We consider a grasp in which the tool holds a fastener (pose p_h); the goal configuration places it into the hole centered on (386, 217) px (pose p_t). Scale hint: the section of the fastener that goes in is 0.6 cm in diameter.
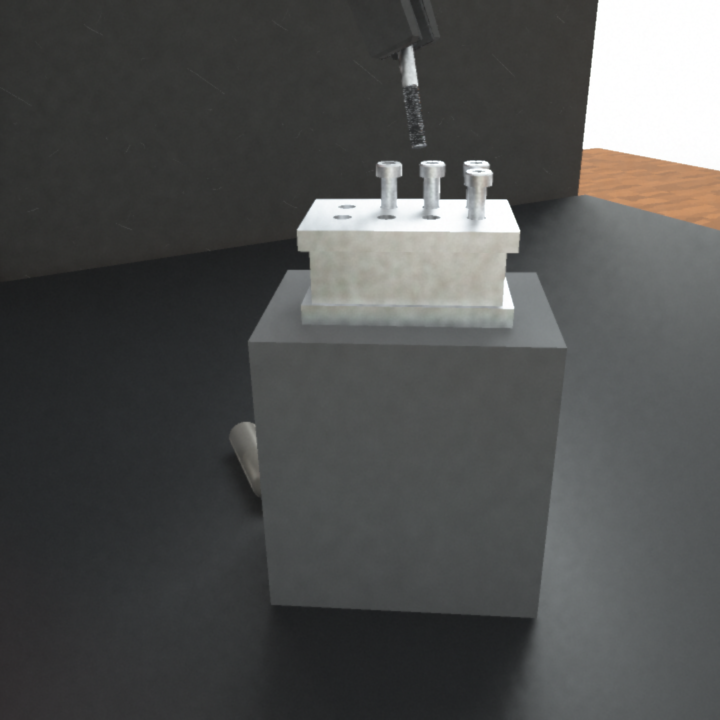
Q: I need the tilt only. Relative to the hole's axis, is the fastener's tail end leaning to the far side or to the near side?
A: Far side

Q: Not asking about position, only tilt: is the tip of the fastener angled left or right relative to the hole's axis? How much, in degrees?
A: 9° right

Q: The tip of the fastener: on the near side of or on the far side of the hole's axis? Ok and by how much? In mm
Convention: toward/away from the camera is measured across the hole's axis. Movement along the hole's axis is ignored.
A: 33 mm to the far side

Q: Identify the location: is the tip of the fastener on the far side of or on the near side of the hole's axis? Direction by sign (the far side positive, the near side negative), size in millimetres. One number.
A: 33

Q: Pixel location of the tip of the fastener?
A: (418, 147)

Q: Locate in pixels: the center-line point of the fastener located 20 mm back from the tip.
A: (411, 93)

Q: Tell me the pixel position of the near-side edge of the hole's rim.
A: (386, 219)

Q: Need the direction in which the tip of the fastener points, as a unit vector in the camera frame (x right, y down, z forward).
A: [0.15, 0.99, 0.07]

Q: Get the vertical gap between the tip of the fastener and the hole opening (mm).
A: 18

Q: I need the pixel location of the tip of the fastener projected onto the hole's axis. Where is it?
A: (386, 163)

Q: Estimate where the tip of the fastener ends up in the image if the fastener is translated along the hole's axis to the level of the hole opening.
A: (418, 196)

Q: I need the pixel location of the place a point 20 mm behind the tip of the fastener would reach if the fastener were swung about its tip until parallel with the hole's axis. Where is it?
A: (419, 90)
